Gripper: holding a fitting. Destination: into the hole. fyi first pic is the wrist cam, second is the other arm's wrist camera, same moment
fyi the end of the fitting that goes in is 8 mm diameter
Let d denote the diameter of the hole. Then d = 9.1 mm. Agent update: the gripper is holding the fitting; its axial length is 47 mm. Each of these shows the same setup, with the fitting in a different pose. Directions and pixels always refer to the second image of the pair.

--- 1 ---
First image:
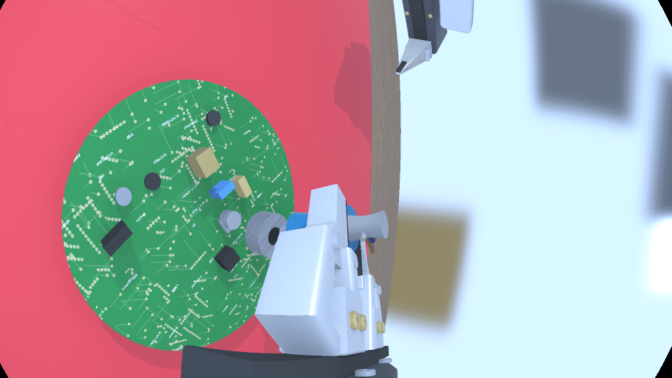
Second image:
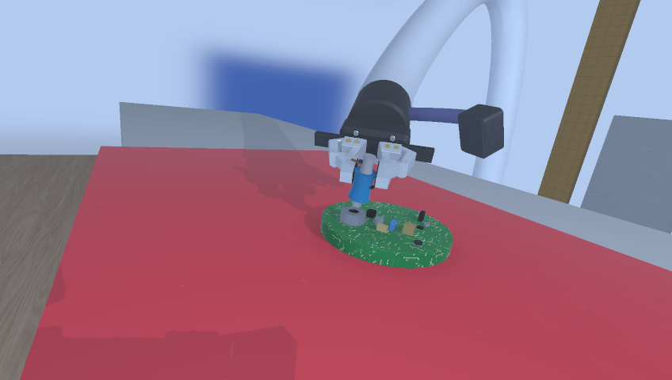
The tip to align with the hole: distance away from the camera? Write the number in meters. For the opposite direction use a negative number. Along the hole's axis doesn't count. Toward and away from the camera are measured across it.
0.0018
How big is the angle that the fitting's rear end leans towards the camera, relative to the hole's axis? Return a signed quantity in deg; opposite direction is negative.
13
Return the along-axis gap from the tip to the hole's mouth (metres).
0.0063

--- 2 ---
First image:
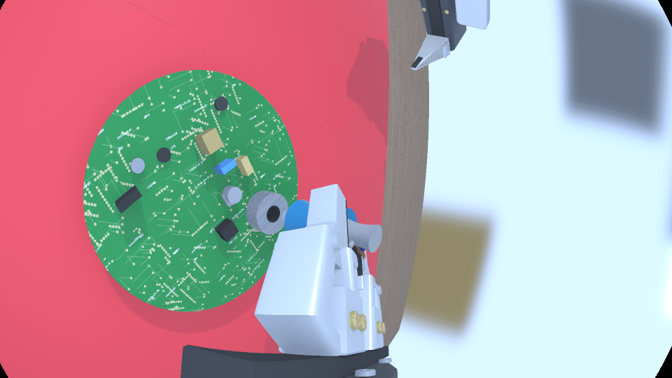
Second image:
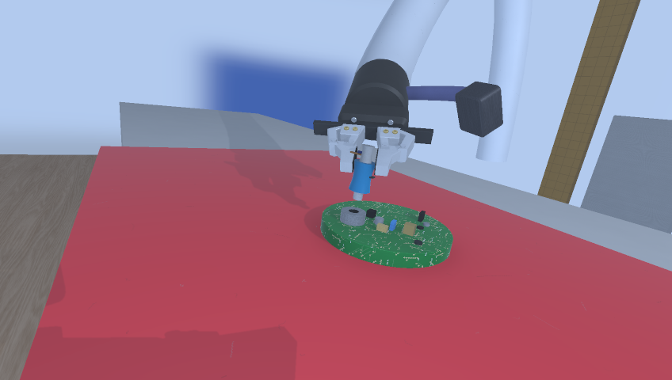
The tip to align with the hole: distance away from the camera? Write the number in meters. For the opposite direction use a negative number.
0.0006
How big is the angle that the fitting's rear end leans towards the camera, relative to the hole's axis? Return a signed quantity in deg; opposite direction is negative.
0
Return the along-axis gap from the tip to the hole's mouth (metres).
0.0114
